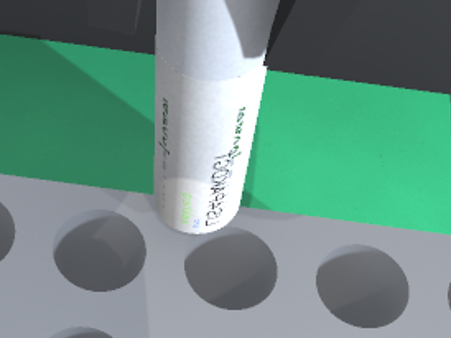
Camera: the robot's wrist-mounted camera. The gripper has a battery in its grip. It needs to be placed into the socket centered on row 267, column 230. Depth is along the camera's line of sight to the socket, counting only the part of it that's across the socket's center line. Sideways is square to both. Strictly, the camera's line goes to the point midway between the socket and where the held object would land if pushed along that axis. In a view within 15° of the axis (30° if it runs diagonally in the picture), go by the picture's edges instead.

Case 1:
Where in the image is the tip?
(196, 198)
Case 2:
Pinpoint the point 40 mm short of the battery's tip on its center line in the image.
(213, 42)
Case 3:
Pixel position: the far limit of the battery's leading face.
(209, 165)
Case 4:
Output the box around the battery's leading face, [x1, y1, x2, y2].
[153, 163, 240, 234]
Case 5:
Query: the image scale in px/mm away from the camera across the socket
4.1
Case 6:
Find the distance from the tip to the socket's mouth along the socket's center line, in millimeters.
2.8 mm
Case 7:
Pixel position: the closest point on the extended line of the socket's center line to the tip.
(234, 260)
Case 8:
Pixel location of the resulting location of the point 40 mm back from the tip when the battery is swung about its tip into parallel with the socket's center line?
(241, 49)
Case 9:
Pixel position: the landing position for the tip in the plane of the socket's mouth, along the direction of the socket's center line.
(194, 206)
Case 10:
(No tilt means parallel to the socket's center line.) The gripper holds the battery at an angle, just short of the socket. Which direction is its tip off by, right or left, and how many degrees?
Right, 7 degrees
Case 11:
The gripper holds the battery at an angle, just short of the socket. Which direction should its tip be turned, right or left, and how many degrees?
Left, 7 degrees
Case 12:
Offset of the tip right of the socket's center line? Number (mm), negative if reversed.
-11.9
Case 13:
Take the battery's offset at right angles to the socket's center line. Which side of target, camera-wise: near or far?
Far.
